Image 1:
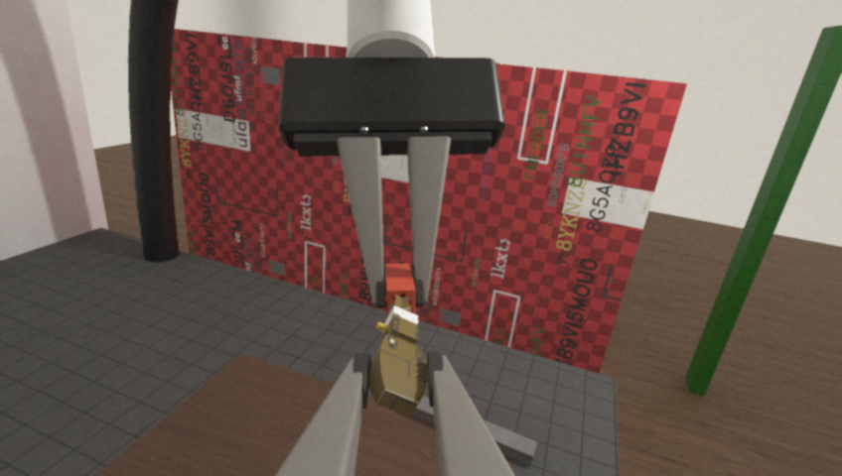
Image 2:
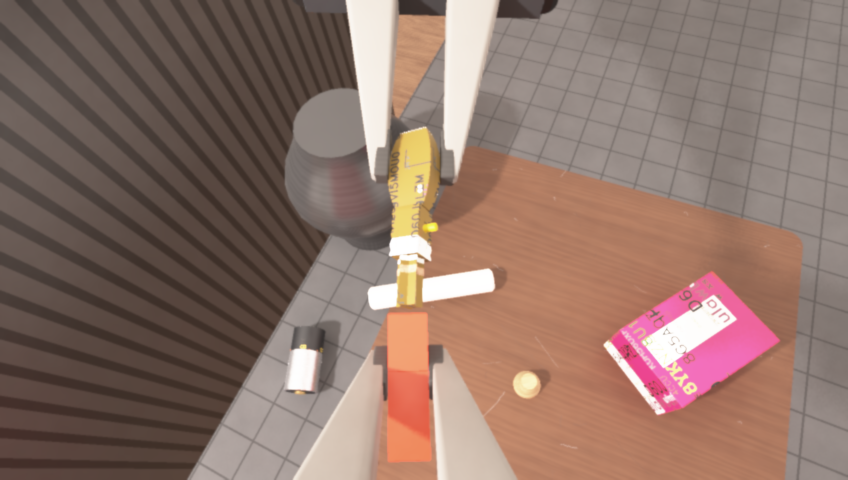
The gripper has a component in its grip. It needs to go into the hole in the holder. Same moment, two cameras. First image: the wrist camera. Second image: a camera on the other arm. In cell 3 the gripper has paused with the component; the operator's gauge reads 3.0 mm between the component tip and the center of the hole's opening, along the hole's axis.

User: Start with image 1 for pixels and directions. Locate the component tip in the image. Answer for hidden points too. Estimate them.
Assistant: [401, 303]
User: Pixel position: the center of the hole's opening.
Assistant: [401, 302]
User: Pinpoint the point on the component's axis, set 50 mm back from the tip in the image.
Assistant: [399, 363]
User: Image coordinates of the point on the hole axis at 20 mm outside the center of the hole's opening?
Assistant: [403, 318]
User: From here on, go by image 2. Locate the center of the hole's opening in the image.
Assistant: [407, 315]
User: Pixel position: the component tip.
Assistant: [408, 306]
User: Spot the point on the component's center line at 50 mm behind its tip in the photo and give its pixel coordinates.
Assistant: [414, 182]
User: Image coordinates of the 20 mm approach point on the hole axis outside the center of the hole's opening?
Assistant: [407, 260]
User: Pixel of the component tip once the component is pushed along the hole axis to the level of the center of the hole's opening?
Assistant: [408, 314]
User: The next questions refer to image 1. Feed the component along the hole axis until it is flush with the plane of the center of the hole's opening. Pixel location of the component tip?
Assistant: [400, 300]
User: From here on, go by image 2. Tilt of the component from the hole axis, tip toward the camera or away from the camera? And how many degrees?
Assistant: toward, 5°
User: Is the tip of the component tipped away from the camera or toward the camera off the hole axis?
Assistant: toward
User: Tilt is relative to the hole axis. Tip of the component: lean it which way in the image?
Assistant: Right
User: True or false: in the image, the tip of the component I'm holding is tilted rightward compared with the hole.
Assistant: False
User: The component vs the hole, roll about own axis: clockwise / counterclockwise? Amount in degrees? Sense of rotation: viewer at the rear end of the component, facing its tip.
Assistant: clockwise, 27°
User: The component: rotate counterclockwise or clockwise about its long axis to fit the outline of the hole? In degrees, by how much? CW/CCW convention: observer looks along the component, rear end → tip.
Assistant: counterclockwise, 27°
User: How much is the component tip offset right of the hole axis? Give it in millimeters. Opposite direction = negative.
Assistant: 0
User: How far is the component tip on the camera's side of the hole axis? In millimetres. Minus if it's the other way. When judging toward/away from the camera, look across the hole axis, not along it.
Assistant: 1
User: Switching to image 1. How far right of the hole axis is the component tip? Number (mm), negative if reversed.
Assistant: 0
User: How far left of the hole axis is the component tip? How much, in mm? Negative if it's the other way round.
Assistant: 0
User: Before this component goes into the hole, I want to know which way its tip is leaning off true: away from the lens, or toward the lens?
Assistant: Toward the lens
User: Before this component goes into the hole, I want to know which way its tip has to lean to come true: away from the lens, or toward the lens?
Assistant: Away from the lens
